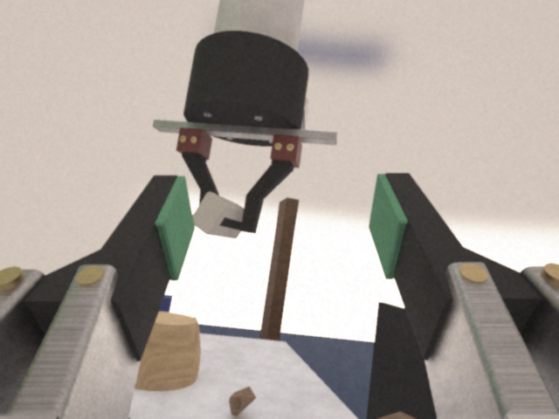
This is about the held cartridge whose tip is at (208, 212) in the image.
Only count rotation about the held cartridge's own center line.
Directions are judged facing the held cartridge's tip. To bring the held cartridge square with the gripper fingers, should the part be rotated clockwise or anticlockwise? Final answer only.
anticlockwise

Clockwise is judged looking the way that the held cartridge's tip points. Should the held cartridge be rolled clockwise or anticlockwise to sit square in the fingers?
clockwise
